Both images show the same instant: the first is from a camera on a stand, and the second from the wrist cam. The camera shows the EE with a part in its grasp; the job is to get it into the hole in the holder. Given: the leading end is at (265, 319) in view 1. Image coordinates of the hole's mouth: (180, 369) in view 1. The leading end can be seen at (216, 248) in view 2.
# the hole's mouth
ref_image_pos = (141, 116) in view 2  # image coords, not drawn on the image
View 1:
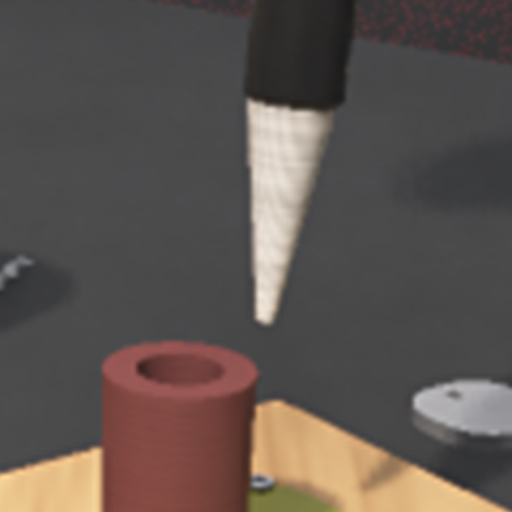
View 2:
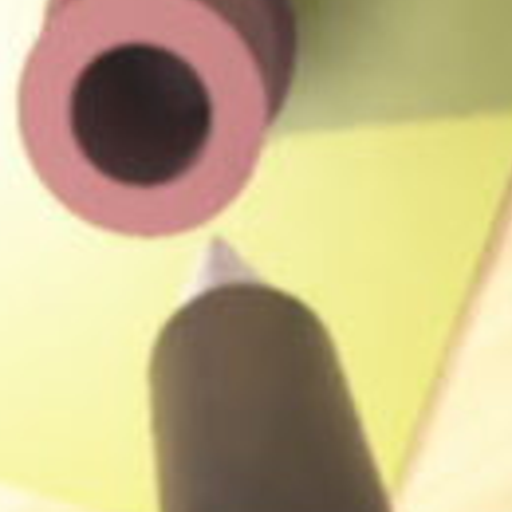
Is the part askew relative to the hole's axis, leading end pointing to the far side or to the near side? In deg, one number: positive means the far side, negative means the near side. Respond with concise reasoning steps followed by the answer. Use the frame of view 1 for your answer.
If it were straight, the part would be seen about 71° from end-on
It's seen about 76° from end-on
Its rear end leans 76 - 71 = 5° to the far side, so its leading end points to the near side
Answer: -5

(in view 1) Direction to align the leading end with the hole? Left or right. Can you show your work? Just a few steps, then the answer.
Leading end at (265, 319), hole at (180, 369)
Gap along the axis ≈ 7.4 mm
Pushed straight in, it lands at (261, 371)
Its miss has a component of 81.6 px right
Scale that way ≈ 7.35 px/mm
Offset = 81.6 / 7.35 = 11.1 mm
Answer: left
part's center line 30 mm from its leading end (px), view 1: (293, 90)
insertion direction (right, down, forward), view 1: [-0.05, 0.87, 0.48]
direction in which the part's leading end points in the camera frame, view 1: [-0.11, 0.91, 0.39]
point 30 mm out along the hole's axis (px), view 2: (101, 216)
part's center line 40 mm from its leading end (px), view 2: (256, 435)
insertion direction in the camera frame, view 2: [-0.01, -0.48, 0.88]
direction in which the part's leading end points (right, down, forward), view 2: [-0.13, -0.48, 0.87]
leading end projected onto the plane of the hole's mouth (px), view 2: (221, 223)
